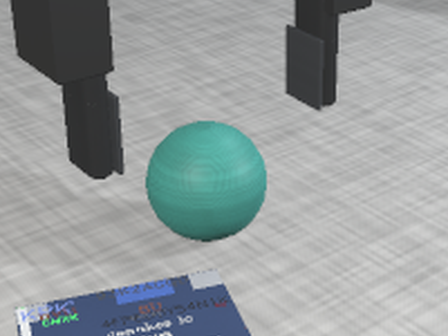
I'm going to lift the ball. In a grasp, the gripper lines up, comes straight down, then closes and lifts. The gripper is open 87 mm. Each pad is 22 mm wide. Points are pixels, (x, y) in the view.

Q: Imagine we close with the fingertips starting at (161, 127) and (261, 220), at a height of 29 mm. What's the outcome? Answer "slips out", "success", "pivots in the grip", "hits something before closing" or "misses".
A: success
